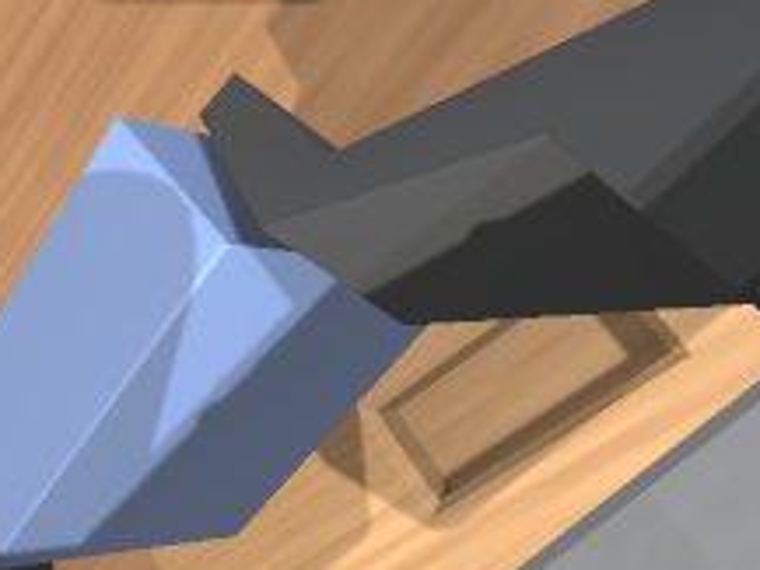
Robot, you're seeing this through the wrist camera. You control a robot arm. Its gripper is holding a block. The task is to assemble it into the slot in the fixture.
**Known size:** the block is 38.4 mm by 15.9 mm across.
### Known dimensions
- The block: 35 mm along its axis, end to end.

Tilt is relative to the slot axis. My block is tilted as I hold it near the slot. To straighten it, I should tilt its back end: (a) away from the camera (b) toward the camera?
b
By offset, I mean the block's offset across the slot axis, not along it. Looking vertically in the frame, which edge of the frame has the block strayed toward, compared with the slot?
The top edge
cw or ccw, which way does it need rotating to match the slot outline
cw
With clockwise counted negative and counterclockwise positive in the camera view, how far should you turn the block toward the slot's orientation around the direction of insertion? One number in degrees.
-9°
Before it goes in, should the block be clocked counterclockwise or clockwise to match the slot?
clockwise
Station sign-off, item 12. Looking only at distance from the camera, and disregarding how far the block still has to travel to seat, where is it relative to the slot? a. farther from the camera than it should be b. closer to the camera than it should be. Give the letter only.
b
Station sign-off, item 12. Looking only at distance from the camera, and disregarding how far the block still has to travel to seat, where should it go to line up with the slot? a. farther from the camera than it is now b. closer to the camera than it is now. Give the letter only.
a
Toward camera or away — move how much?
1.0 mm away from the camera.
